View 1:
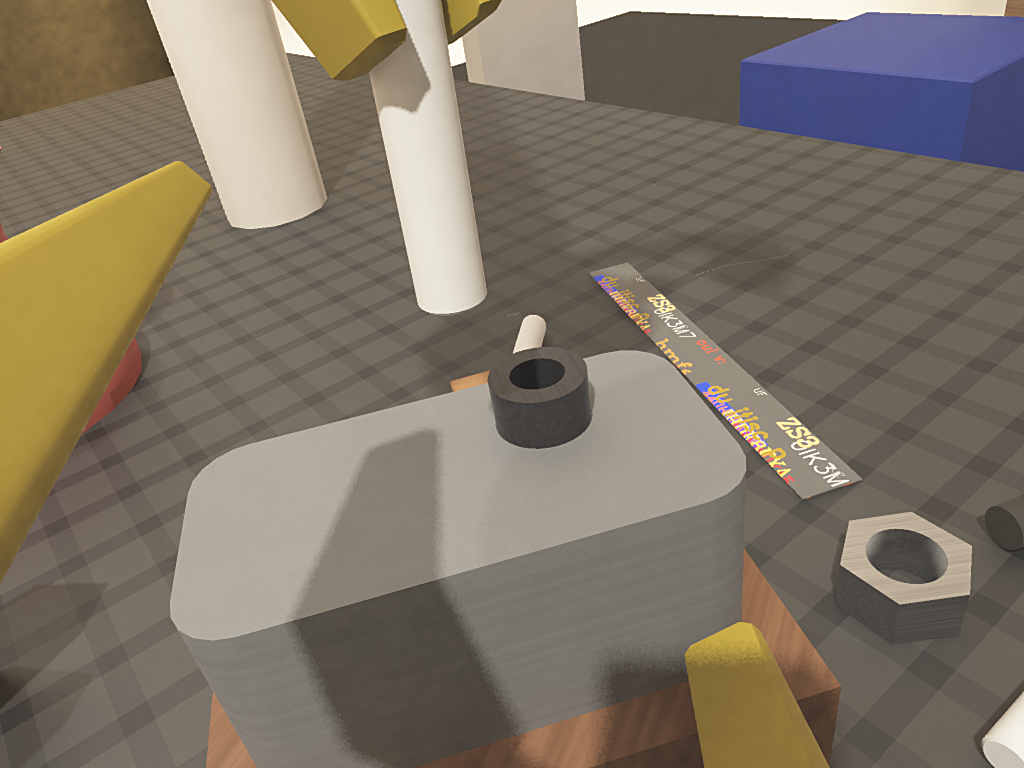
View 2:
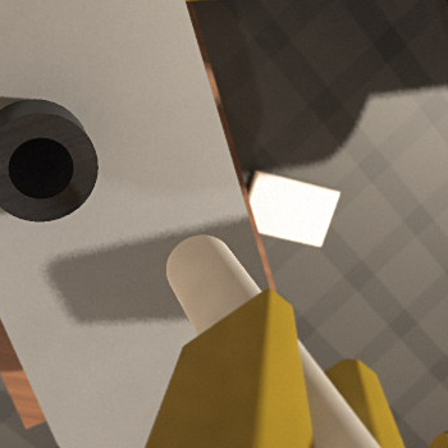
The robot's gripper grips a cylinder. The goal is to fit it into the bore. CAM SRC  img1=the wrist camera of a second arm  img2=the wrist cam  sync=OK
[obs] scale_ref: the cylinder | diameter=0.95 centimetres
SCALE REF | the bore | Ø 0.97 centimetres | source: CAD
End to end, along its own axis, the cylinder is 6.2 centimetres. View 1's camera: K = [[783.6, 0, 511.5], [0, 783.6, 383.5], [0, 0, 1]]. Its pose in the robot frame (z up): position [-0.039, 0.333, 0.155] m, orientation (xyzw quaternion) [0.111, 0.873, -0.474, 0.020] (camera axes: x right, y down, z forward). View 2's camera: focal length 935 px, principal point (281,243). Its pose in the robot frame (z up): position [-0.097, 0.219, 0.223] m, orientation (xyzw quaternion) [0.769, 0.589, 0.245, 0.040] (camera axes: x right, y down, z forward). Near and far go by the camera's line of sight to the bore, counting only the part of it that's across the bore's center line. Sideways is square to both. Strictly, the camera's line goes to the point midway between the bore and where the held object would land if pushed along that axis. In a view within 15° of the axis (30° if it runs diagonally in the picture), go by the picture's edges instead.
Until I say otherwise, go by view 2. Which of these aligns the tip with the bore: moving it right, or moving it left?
Left
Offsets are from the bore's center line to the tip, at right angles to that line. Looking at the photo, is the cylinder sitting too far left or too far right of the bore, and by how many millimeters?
Too far right, 13 mm
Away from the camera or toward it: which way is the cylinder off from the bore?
away
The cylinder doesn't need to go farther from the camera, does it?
No, it doesn't.
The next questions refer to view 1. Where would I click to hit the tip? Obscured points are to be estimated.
(453,301)
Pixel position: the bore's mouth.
(537,373)
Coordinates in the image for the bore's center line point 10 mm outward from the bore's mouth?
(529,323)
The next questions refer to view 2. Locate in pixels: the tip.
(198,265)
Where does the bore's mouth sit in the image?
(41,168)
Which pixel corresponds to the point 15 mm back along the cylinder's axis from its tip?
(226,308)
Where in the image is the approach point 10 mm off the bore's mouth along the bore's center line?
(48,188)
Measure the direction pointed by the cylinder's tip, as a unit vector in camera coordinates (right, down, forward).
[-0.31, -0.34, 0.89]
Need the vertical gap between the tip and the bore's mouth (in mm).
25 mm
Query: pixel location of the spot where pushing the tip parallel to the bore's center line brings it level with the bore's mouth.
(160,208)
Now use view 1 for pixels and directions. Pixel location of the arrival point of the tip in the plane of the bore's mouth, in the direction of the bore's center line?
(482,443)
